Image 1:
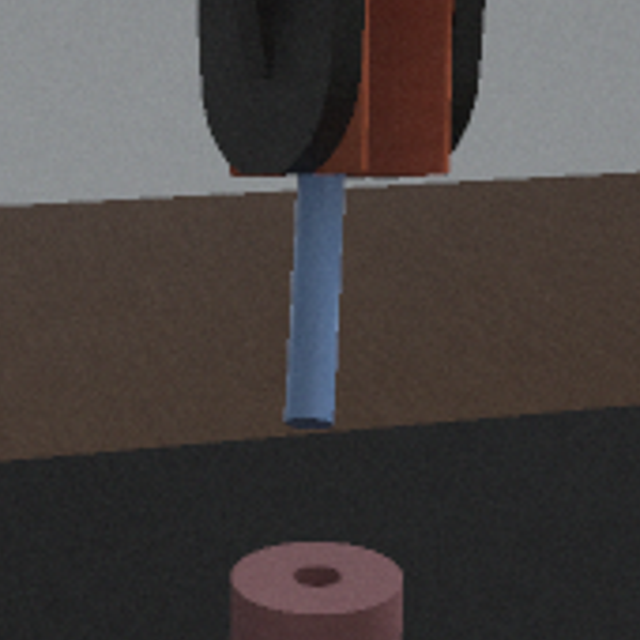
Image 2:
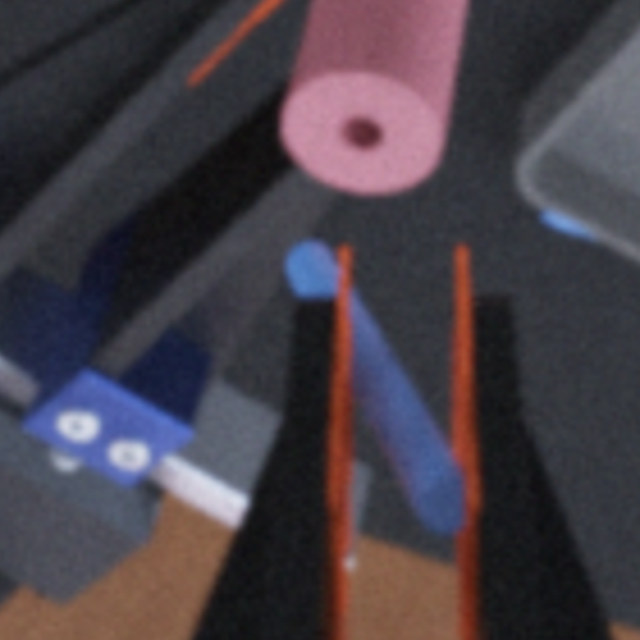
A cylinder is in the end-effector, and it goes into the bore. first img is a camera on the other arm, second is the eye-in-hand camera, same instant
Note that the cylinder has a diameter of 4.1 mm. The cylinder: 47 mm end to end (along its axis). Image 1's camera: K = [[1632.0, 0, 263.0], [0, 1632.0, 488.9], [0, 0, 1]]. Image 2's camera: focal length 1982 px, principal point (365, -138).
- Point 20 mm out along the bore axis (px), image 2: (328, 288)
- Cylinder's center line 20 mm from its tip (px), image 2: (359, 351)
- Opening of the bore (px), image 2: (361, 133)
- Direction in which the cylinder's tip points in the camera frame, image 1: [-0.06, 0.98, -0.20]
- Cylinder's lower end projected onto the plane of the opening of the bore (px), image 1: (307, 590)
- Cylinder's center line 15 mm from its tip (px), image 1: (317, 255)
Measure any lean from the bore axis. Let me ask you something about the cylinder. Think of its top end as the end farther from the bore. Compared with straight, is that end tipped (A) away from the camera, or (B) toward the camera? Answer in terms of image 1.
A
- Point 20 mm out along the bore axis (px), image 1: (319, 362)
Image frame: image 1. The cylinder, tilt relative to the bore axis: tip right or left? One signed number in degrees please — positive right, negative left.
-2
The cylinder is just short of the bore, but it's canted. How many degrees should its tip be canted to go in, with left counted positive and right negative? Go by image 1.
-2°
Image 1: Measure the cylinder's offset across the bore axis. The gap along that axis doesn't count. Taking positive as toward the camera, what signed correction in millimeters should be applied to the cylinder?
-3.1 mm
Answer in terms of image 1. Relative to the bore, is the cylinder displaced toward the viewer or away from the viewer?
Toward the viewer
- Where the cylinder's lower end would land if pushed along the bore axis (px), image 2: (336, 146)
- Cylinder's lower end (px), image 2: (309, 263)
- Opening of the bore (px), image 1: (317, 576)
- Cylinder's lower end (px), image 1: (308, 423)
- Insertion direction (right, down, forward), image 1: [0.00, 0.93, 0.37]
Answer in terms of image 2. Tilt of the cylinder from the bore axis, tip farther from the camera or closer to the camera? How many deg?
30 degrees farther
